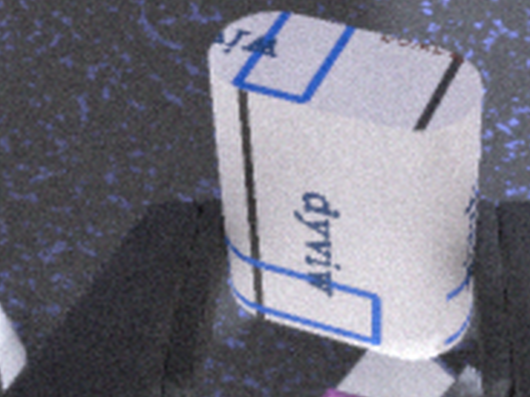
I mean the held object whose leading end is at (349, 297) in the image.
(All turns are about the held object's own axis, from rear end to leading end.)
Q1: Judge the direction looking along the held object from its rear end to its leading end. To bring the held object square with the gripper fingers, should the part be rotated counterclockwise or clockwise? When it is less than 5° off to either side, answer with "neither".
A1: counterclockwise

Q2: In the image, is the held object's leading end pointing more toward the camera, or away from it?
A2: away

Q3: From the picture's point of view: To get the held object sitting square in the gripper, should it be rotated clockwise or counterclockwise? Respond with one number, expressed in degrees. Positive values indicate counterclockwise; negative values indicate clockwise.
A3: 21

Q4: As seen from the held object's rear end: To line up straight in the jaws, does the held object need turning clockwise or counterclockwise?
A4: counterclockwise

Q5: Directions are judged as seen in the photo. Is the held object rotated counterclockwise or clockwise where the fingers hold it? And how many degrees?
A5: clockwise, 21°
